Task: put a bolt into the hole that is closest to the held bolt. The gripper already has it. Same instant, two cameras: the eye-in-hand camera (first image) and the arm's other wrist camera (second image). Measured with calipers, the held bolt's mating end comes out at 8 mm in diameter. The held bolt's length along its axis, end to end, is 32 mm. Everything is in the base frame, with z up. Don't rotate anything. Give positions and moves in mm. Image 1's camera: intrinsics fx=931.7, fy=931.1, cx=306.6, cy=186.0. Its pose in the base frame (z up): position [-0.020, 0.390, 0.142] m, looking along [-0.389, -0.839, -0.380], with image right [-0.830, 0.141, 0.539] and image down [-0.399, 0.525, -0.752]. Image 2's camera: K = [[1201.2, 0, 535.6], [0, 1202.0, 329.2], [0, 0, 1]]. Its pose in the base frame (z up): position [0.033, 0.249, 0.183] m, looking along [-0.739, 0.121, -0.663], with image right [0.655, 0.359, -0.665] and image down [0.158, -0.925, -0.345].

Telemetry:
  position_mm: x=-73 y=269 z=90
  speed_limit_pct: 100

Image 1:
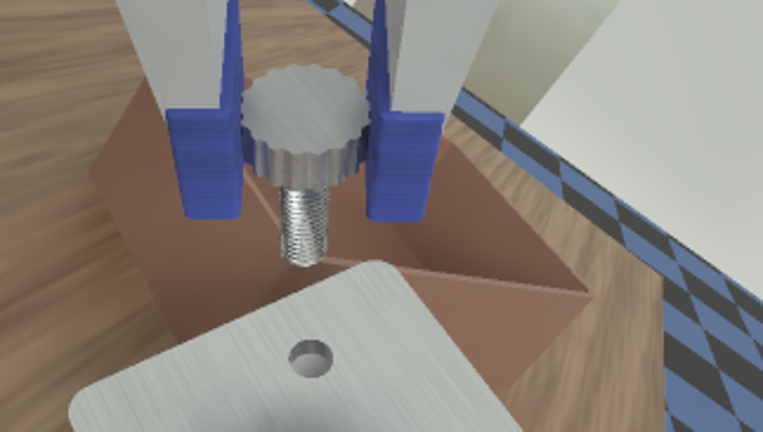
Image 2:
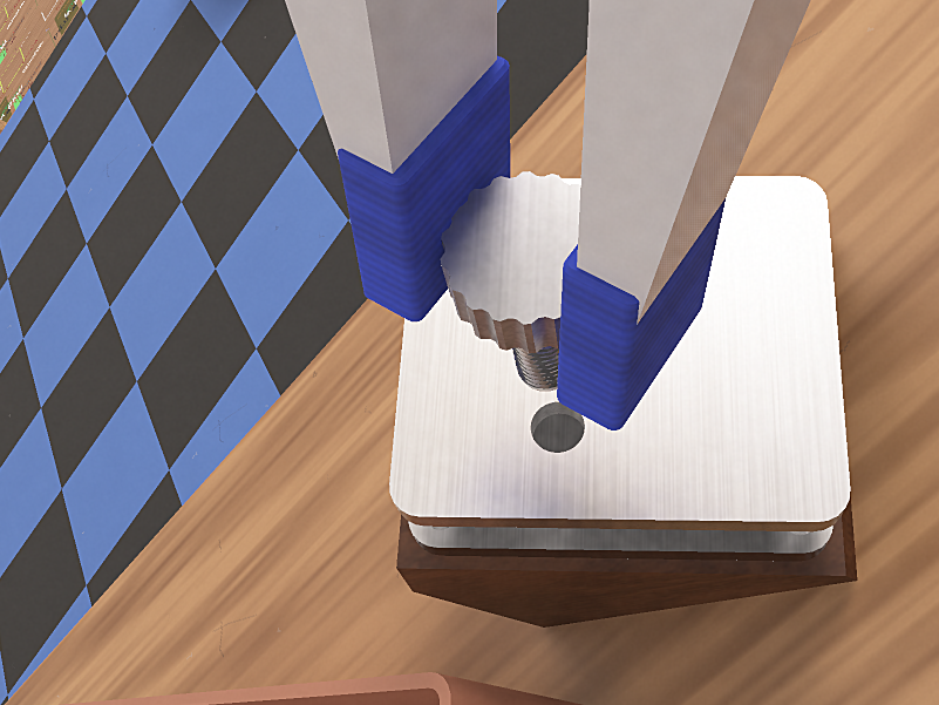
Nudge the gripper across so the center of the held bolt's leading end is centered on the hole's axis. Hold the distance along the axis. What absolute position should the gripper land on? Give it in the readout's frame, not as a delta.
x=-74 y=272 z=90
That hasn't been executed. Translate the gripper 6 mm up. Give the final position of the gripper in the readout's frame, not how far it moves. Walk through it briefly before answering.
Now at x=-73 y=269 z=90
Move by x=0 y=0 z=6
x: -73 + 0 = -73
y: 269 + 0 = 269
z: 90 + 6 = 96
Final answer: x=-73 y=269 z=96
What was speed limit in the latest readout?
100%
